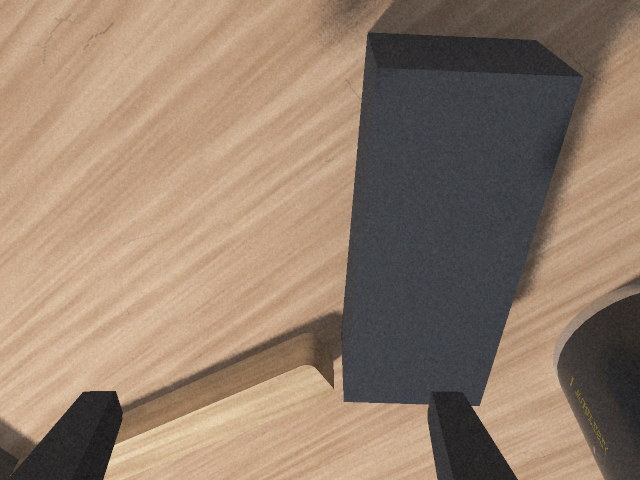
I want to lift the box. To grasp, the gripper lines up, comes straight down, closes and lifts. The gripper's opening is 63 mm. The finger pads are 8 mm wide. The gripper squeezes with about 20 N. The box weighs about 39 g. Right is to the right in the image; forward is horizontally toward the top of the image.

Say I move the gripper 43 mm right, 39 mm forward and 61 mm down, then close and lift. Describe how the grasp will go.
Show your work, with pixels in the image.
Open fingertips: [330, 110] and [575, 110]
Their height above the table: 15 mm
Way in: clear.
The fingers overlap it by 17 mm from their tips.
Width at the pads: 45 mm
Once gripped, the pads press on it head-on.
Weight: about 39 g
Center of mass: [429, 240], 39 mm horizontally from the middle of where it's gripped
The pads can hold that.
Answer: It's held firmly, and lifts cleanly.

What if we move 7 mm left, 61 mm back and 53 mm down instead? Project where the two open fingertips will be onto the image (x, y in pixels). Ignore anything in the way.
[182, 395] and [363, 395]

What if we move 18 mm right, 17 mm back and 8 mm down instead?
[220, 422] and [489, 422]

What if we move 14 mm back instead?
[133, 445] and [421, 445]

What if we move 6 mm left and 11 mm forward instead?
[77, 363] and [405, 363]

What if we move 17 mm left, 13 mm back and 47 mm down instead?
[120, 298] and [338, 298]

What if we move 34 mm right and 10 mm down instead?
[289, 364] and [577, 364]

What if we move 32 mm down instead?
[158, 301] and [409, 301]
